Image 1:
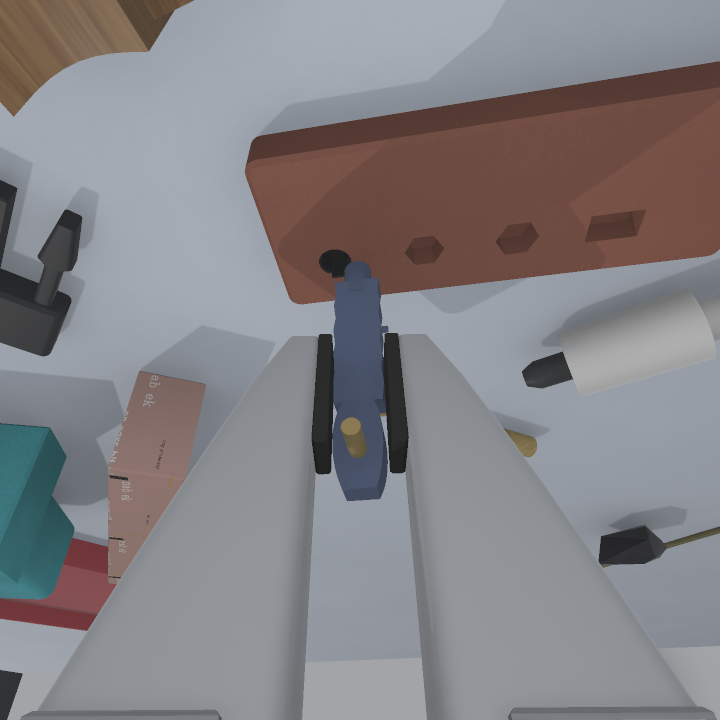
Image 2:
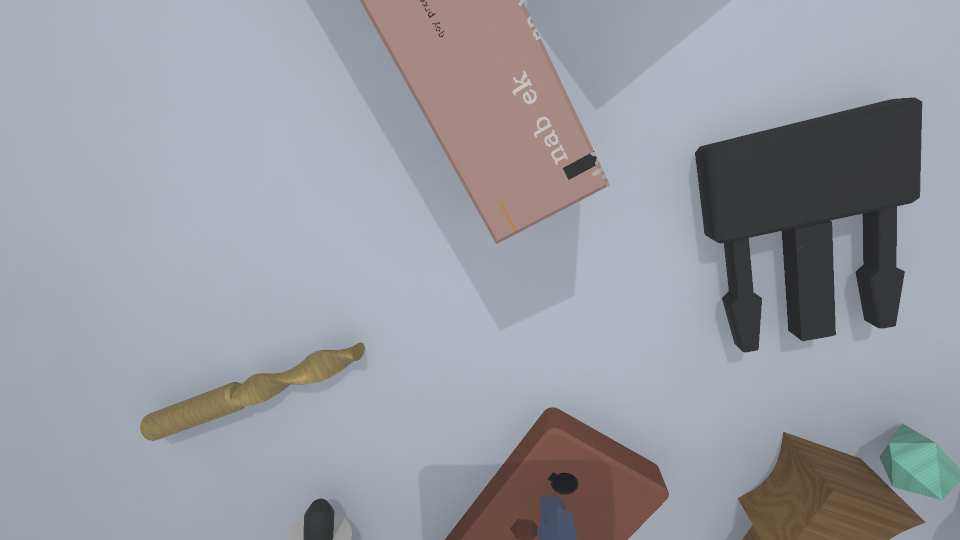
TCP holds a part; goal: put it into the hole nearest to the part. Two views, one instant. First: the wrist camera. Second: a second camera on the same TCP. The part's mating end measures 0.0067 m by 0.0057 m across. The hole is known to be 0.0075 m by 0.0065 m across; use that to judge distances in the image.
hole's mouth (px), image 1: (335, 262)
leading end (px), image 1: (357, 270)
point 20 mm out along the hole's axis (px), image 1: (333, 329)
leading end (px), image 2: (553, 504)
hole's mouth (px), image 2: (564, 483)
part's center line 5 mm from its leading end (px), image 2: (554, 520)
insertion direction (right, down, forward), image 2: [0.09, -0.31, 0.95]
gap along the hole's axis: 3 mm
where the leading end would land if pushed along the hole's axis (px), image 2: (552, 494)
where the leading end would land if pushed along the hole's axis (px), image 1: (357, 261)
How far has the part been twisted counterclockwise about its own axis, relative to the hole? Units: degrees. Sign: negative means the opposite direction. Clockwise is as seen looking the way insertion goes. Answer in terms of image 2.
0
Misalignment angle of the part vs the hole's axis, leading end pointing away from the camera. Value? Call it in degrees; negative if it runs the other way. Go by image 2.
0
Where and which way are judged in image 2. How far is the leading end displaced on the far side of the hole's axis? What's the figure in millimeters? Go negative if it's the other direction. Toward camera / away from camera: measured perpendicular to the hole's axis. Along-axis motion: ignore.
+4
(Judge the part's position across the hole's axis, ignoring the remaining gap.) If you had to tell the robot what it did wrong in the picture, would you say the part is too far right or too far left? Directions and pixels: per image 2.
I'd say it's too far left.
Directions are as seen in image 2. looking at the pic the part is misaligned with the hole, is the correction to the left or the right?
to the right
